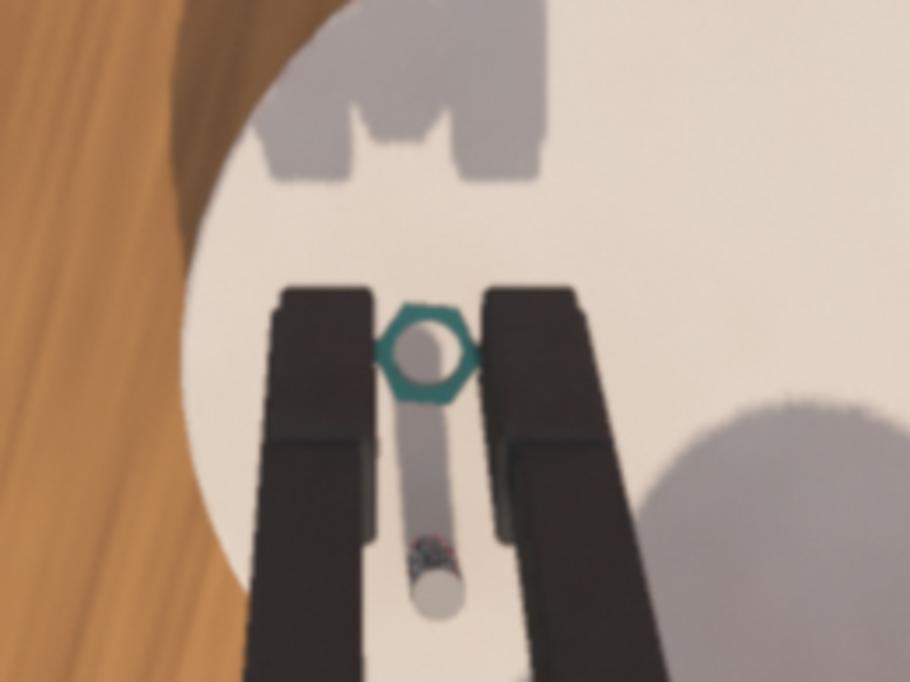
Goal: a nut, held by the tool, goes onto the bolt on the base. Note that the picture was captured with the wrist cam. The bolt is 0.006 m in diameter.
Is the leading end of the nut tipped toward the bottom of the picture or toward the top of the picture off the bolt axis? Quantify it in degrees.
down, 1°
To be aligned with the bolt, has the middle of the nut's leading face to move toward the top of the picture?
no
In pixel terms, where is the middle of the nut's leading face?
(427, 350)
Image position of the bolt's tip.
(438, 595)
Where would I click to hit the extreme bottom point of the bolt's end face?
(438, 623)
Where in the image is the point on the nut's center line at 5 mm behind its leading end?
(427, 355)
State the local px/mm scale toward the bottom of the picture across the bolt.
9.5
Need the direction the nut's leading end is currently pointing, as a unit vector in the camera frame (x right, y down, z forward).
[0.05, -0.07, 1.00]
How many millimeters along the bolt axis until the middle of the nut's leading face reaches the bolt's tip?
0.4 mm
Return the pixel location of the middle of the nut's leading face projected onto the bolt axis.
(438, 597)
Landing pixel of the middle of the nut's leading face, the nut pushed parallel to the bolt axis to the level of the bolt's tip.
(427, 350)
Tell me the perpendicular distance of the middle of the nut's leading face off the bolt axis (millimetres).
25.6 mm
